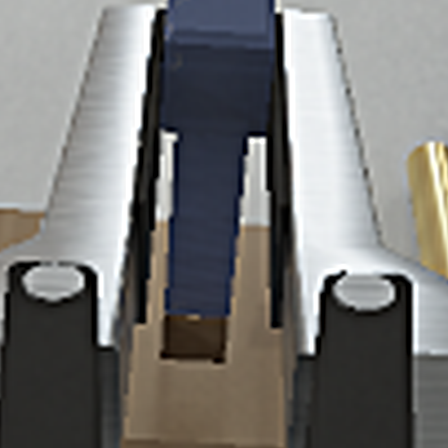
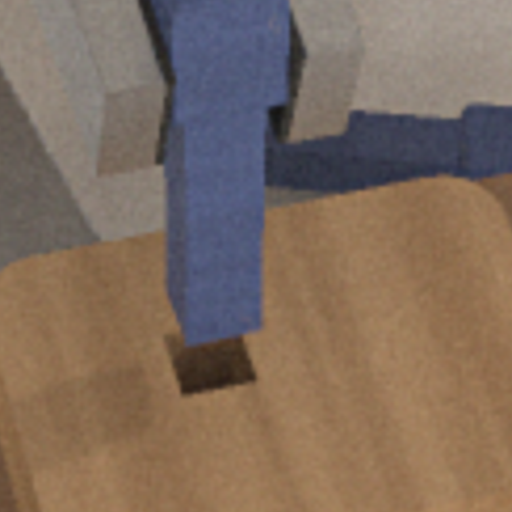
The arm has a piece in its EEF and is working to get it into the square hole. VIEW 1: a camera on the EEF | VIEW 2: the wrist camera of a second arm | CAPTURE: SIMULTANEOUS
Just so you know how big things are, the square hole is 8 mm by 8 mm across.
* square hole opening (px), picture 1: (194, 338)
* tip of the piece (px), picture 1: (197, 291)
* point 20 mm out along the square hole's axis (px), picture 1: (203, 211)
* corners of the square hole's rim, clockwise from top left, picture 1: (163, 314), (227, 318), (226, 363), (160, 359)
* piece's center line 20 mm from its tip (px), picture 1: (207, 174)
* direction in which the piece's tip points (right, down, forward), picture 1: [-0.04, 0.76, 0.65]
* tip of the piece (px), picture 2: (213, 312)
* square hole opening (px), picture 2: (209, 358)
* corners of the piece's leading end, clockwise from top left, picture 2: (166, 294), (239, 278), (261, 331), (187, 347)
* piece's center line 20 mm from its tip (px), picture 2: (213, 166)
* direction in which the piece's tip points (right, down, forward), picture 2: [0.07, 0.66, 0.75]
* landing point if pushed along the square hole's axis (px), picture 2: (209, 357)
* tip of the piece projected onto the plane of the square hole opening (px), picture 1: (194, 338)
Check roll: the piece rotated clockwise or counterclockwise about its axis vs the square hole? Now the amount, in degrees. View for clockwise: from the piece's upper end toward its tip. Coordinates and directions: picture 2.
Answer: 0 degrees
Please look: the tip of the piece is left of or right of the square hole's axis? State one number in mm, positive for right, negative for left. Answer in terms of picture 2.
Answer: 0.0
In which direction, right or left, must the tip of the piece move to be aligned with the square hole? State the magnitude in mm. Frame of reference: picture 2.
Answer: 0.0 mm
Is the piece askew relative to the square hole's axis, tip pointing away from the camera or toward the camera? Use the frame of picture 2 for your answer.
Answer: toward
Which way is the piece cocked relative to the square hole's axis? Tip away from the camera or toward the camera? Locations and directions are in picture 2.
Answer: toward
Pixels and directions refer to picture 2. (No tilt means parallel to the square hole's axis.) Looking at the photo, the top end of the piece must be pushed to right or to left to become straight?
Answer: right
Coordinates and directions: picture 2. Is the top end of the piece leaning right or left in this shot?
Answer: Left.
